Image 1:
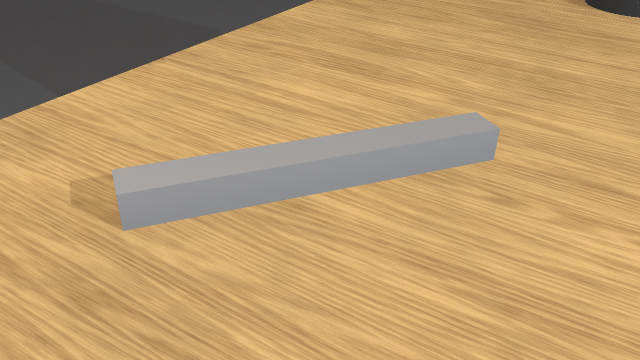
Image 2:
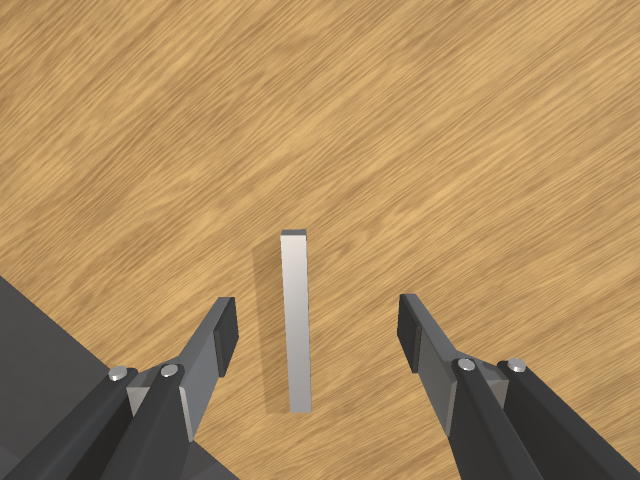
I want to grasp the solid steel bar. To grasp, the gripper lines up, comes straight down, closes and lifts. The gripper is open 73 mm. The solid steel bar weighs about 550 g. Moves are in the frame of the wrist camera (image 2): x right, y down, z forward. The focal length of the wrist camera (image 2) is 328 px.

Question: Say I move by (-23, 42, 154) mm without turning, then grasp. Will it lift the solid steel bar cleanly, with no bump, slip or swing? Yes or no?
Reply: Yes

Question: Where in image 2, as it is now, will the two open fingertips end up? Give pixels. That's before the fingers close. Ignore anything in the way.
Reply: (254, 323) and (333, 321)

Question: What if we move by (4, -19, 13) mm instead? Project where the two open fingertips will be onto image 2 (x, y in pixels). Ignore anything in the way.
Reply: (251, 271) and (399, 269)

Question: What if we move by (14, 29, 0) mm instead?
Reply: (267, 381) and (428, 377)
